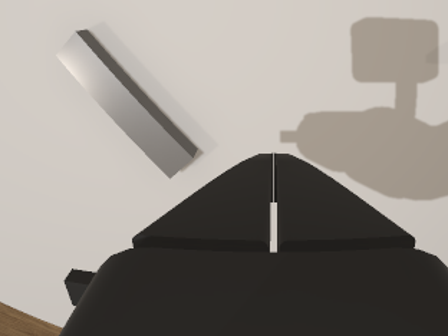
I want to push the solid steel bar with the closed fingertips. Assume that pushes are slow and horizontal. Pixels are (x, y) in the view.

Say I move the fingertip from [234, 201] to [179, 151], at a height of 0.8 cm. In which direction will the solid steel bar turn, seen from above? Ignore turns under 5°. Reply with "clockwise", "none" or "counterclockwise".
none
